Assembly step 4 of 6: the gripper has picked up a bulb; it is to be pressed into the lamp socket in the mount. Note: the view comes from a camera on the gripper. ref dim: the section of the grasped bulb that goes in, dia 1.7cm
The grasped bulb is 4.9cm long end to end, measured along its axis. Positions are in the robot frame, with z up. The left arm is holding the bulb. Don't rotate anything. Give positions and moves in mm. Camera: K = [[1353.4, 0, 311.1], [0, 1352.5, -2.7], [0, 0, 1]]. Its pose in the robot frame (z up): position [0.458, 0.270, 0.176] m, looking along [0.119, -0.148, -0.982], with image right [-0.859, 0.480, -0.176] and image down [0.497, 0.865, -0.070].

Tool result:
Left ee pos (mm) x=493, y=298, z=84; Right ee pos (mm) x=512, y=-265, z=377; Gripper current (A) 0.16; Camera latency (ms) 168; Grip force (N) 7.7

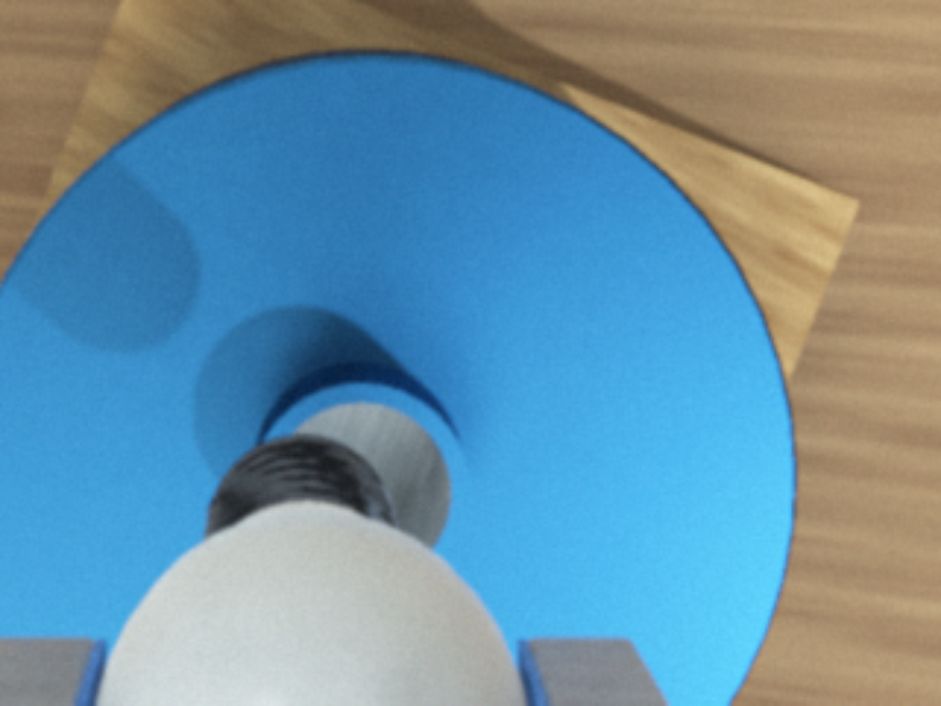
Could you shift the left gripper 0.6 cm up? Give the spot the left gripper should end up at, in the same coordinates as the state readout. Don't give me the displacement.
x=493, y=298, z=90
